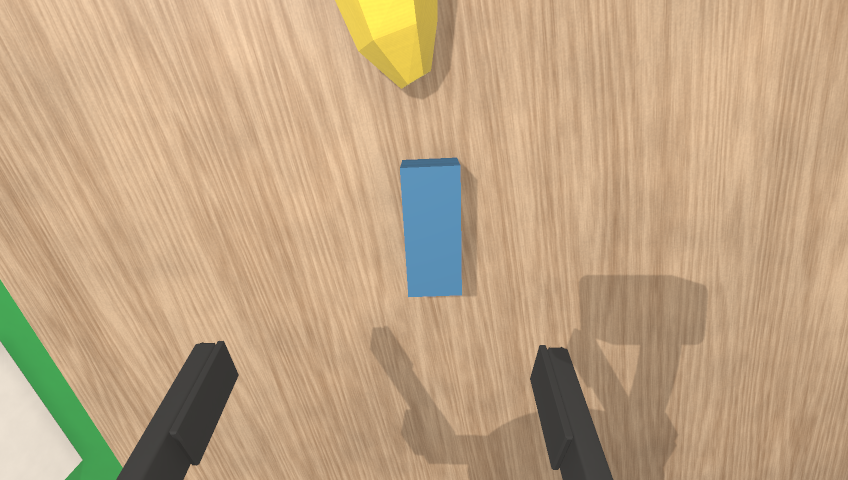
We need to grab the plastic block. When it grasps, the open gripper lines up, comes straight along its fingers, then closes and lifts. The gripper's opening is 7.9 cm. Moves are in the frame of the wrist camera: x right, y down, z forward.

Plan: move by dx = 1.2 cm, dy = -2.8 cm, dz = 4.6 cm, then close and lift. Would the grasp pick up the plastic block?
Yes
